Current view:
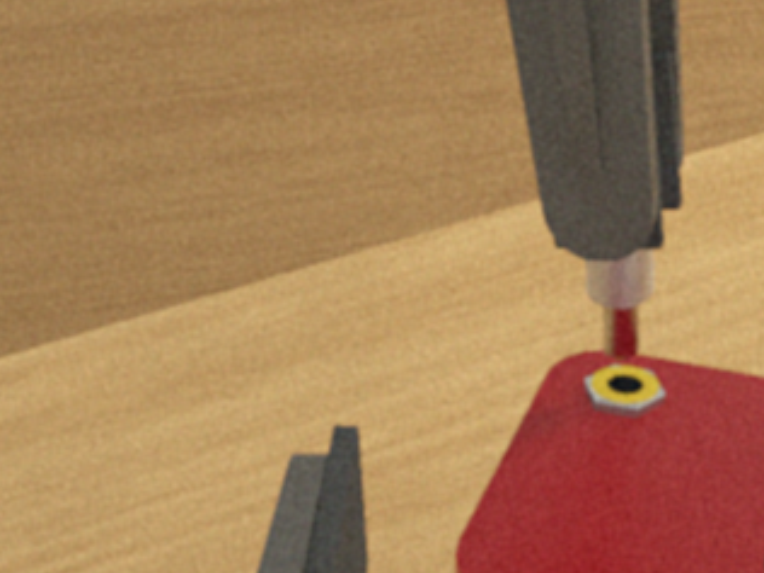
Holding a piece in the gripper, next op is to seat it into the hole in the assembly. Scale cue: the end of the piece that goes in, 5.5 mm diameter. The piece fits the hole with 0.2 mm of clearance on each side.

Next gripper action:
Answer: Swing the piece's back end 5 deg right and 4 deg away from the camera, pivoting on its tip. Shift the piece 0.9 mm right and 0.8 mm away from the camera. Then push it straight in.
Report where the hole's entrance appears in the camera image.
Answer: (625, 384)
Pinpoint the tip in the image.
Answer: (622, 352)
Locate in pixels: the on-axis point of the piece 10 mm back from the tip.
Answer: (620, 295)
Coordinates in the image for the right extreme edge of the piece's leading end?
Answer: (634, 352)
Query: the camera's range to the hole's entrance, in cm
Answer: 22.4 cm
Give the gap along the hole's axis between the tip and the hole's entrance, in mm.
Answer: 6.1
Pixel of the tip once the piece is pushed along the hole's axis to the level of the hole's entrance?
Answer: (619, 386)
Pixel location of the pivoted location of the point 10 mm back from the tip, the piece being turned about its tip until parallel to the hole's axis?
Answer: (627, 293)
